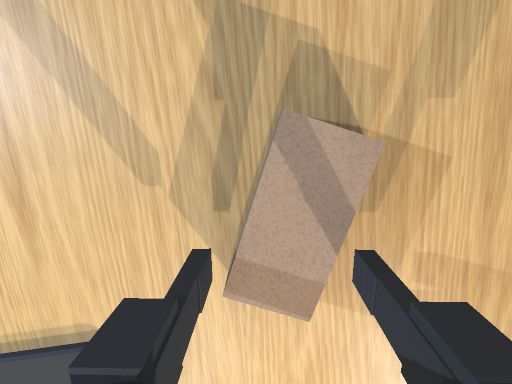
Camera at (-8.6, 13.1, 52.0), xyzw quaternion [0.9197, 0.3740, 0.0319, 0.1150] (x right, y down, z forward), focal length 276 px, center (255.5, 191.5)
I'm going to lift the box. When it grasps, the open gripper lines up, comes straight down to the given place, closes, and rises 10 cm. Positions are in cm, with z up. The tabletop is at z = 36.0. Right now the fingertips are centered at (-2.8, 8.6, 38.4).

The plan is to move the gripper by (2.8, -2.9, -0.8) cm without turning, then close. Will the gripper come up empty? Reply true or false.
true

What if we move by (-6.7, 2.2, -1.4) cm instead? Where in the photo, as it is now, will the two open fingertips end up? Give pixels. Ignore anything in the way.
(151, 146) and (292, 145)
